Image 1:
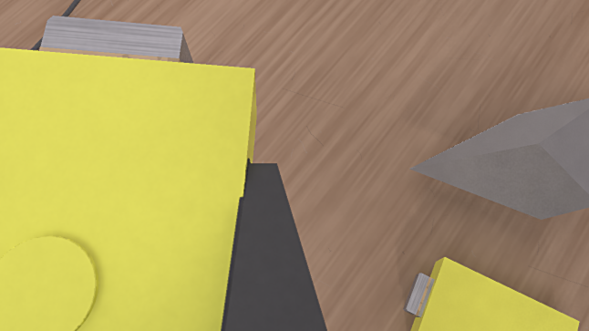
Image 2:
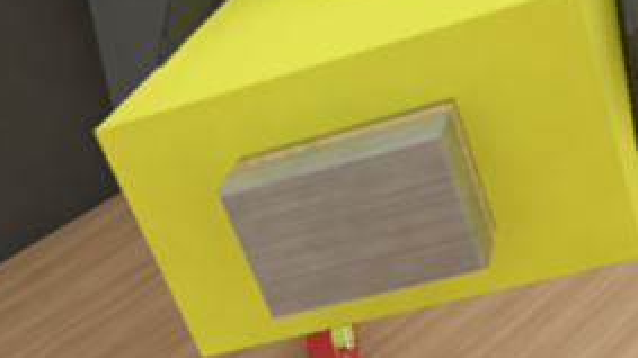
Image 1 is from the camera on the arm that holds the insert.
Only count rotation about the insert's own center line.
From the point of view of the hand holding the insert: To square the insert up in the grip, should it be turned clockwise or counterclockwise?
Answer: Counterclockwise

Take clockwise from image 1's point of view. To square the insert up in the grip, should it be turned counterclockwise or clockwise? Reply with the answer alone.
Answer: Counterclockwise
